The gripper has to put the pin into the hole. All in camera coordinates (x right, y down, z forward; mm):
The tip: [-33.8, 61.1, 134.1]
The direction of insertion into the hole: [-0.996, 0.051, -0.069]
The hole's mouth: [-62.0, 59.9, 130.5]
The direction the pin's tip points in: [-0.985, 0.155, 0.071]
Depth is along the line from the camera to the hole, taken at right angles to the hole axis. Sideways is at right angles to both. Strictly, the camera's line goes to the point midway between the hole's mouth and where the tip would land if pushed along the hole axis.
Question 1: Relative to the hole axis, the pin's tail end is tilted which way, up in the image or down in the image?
Up
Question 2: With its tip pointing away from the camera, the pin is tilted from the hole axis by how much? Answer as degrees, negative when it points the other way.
10
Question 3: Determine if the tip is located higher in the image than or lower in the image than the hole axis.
Lower
